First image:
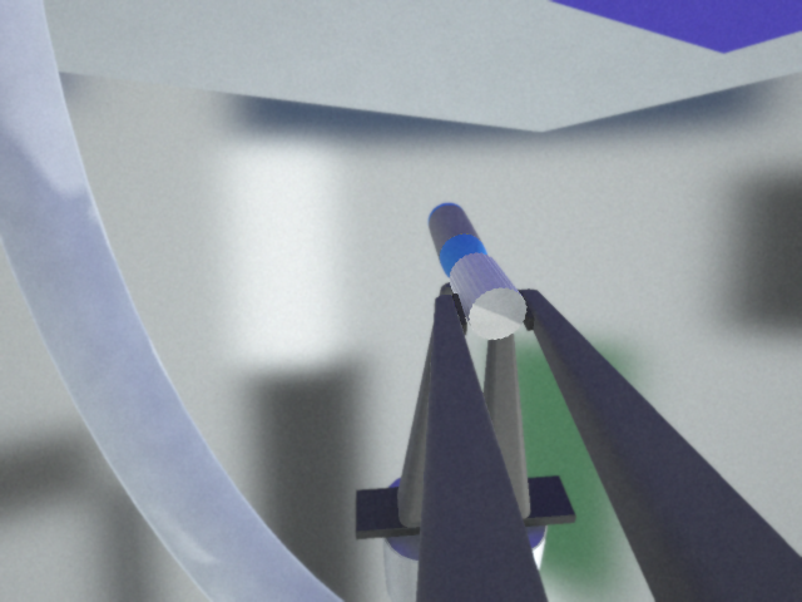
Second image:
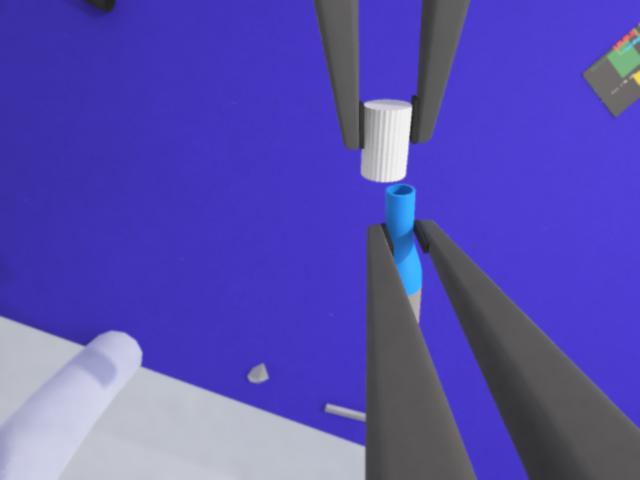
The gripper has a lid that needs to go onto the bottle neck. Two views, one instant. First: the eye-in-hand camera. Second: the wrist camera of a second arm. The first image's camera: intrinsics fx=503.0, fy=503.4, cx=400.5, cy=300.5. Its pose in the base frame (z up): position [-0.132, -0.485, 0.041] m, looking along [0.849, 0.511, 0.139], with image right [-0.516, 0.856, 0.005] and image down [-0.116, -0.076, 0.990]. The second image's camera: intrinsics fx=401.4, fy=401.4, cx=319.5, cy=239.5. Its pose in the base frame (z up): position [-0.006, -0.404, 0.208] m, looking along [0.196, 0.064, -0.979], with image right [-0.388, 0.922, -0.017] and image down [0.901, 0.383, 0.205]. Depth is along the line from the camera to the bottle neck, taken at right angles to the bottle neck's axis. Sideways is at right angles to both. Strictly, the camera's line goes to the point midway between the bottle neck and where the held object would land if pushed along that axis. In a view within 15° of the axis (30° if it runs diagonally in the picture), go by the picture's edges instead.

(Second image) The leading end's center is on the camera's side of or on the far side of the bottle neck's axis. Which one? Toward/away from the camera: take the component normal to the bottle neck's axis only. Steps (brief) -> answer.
The second image: leading end at (382, 173), bottle neck at (400, 189)
The first image: leading end at (474, 276), bottle neck at (484, 304)
Let g be the gap along the axis, d the offset away from the second image's camera, and s the offset to the right in the second image
s ≈ -6.4 mm
In the second image it looks 6.1 mm out along the axis: 0.9 g + 0.43 d + 0.01 s = 6.1
In the first image it looks -9.3 mm out along the axis: 0.52 g - 0.69 d + 0.5 s = -9.3
Solving: g = 1.9 mm, d = 10.3 mm
Answer: Far side
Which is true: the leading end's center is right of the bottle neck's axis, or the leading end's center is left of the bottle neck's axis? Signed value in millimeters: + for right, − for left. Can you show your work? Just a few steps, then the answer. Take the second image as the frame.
Leading end at (382, 173), bottle neck at (400, 189)
Gap along the axis ≈ 1.9 mm
Pushed straight on, it lands at (382, 178)
Its miss has a component of 17.7 px left
Scale that way ≈ 2.79 px/mm
Offset = 17.7 / 2.79 = 6.3 mm
Answer: -6.3
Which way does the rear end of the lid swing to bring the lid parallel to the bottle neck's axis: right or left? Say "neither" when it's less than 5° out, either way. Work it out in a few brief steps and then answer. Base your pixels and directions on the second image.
Leading end at (382, 173)
20 mm back along its center line: (386, 119)
If it were straight, that would be at (383, 119)
The difference has a component of 3.5 px right
At about 2.92 px/mm, that's 3.5 / 2.92 = 1.2 mm
Its rear end leans asin(1.2 / 20) = 3° that way, so its leading end points left
Answer: neither
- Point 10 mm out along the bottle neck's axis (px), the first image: (490, 319)
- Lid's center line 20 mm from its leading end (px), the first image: (492, 306)
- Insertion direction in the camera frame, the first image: [-0.07, -0.47, 0.88]
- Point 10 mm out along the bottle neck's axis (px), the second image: (401, 162)
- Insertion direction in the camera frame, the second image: [0.08, 0.85, 0.53]
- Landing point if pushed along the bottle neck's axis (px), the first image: (473, 274)
